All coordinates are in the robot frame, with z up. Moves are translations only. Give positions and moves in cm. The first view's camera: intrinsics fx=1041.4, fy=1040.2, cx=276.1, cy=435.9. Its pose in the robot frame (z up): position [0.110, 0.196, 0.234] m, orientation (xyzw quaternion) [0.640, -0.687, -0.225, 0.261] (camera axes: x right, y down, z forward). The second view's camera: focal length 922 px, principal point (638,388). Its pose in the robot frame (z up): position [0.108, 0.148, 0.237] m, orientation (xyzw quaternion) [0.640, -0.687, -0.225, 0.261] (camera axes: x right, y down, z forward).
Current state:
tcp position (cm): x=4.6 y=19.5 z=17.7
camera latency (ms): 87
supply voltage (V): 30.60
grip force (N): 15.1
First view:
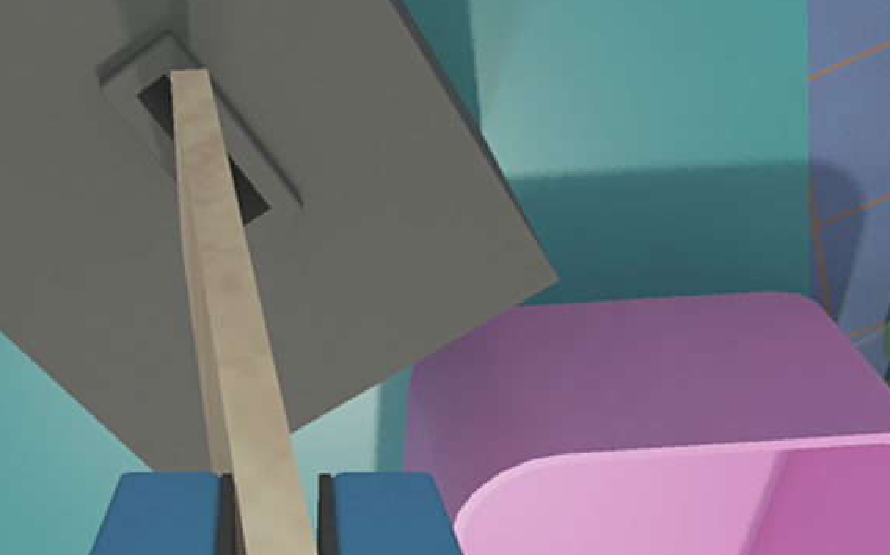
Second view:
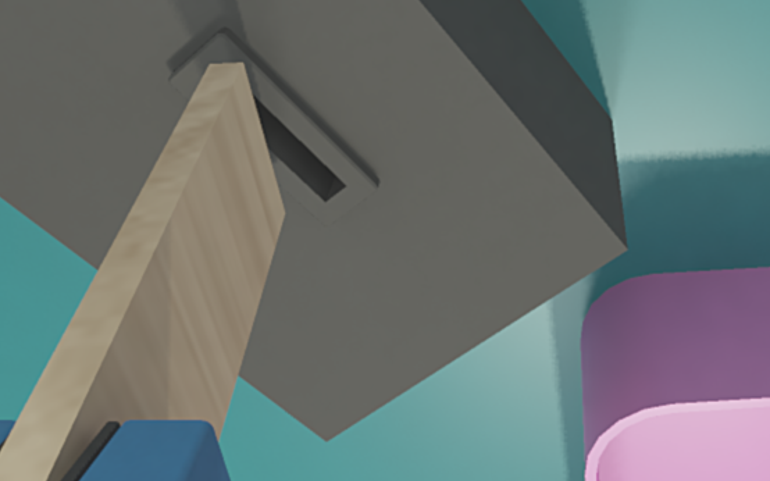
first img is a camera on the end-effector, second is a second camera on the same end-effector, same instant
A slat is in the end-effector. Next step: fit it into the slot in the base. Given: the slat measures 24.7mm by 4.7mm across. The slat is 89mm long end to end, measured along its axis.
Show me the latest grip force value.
15.1 N
